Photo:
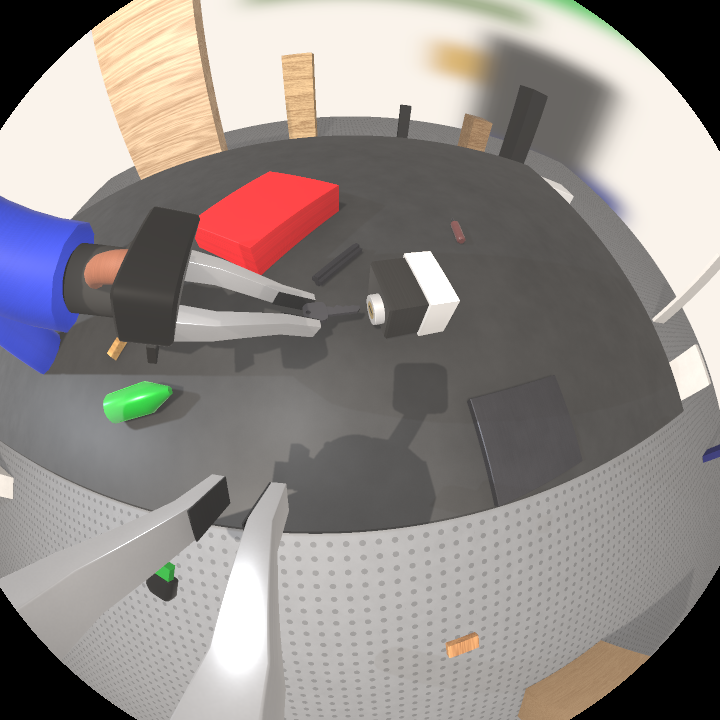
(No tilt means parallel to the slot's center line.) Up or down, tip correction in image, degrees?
Up 4°
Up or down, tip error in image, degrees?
Down 4°
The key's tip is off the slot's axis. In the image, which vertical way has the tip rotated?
Down
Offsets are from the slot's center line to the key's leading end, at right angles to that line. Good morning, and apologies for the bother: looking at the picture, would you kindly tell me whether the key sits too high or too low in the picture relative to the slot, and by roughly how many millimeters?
Too high, by 4 mm
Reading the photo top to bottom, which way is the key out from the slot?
Toward the top
